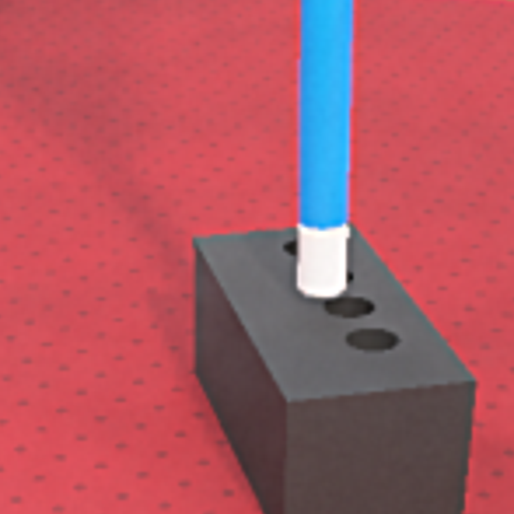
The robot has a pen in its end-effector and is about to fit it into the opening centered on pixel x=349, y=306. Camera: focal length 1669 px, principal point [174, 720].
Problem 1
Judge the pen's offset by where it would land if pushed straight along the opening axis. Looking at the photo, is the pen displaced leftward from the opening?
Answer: Yes
